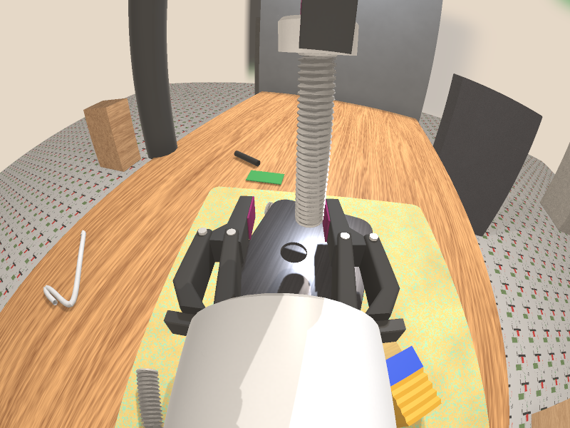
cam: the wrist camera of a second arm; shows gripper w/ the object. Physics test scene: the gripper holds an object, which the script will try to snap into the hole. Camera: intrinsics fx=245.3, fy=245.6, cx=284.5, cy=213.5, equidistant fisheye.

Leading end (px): (309, 218)
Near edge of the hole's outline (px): (292, 262)
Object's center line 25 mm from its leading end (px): (311, 180)
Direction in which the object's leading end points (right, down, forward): [0.01, 0.76, 0.65]
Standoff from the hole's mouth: 28.7 mm
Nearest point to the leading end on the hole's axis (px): (297, 218)
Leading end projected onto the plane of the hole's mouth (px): (303, 252)
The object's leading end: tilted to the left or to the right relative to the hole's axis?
Right
